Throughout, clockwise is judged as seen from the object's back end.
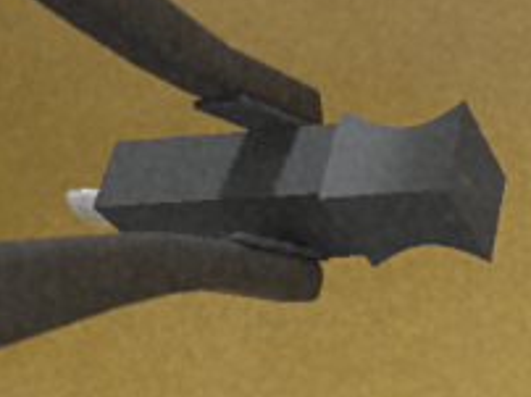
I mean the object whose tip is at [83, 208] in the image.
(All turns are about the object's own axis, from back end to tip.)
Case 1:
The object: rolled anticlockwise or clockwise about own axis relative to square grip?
clockwise
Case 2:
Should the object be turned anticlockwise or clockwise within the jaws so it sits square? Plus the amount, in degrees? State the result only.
anticlockwise, 25 degrees
